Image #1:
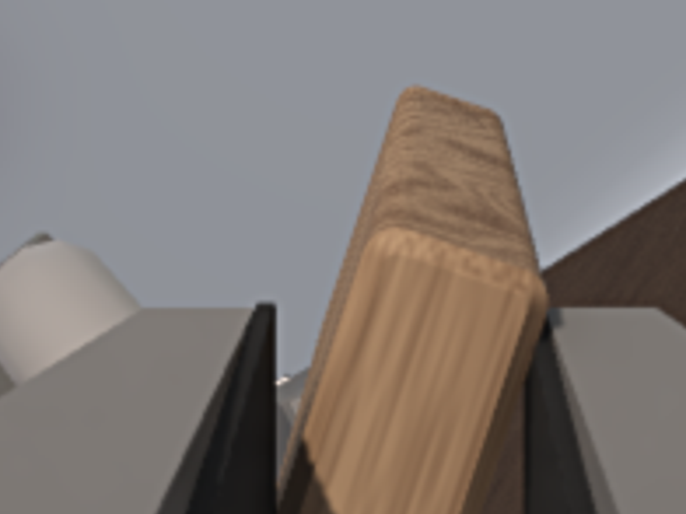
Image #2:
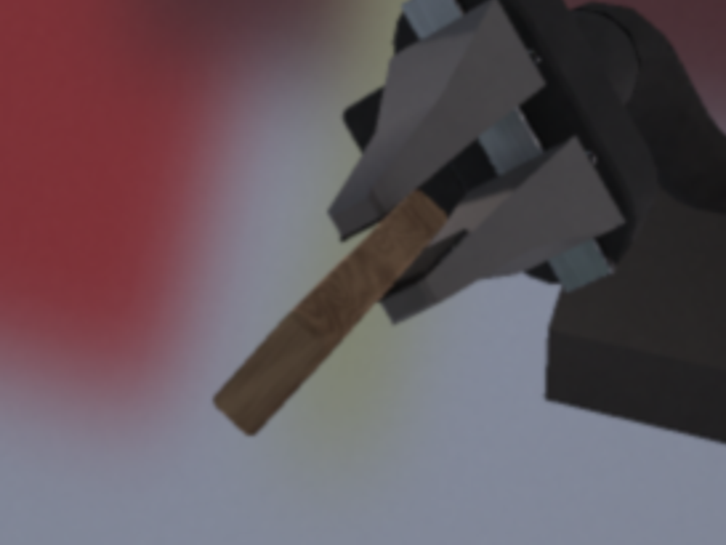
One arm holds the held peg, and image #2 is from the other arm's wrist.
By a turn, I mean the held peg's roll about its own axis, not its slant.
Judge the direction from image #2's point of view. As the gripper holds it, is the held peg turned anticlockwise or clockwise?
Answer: anticlockwise
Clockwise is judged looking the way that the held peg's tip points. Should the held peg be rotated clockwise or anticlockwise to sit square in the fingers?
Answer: anticlockwise
